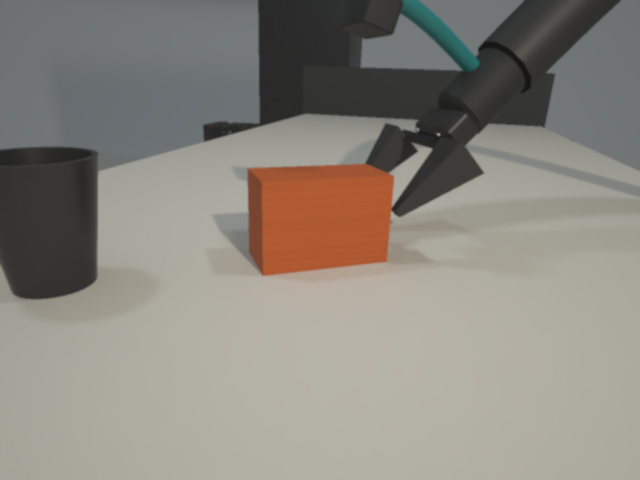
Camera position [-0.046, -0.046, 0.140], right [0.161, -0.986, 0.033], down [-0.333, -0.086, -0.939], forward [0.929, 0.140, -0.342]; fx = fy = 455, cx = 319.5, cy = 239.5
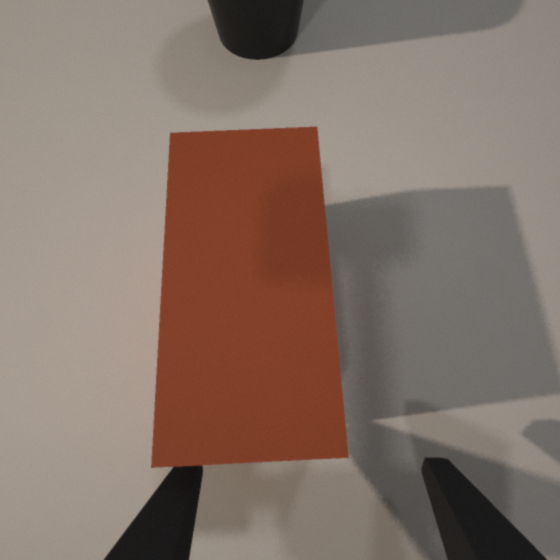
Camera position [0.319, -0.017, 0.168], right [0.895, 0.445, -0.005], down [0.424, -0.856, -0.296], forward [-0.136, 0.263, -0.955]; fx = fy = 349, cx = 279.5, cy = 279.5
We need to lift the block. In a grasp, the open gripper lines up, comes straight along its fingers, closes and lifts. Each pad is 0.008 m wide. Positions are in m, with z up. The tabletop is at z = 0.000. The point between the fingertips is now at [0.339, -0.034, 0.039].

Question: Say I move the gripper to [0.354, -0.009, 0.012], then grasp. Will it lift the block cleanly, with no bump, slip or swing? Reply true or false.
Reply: false
